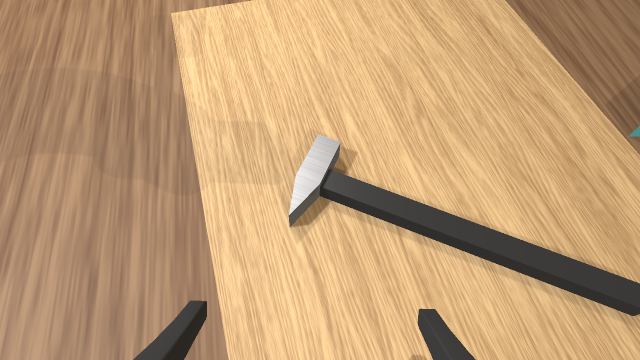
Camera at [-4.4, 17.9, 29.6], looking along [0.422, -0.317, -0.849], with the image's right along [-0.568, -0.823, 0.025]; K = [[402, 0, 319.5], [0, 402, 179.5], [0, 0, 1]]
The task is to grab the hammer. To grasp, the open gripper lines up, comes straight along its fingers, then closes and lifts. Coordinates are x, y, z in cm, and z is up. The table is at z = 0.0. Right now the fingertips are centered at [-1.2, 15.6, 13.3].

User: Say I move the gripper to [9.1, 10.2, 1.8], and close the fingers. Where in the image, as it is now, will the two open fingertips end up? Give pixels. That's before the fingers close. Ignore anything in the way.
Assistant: [242, 196] and [348, 200]

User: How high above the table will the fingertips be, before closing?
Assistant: 1.8 cm

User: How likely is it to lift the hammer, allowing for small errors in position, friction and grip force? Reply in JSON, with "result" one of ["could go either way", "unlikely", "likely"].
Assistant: {"result": "could go either way"}
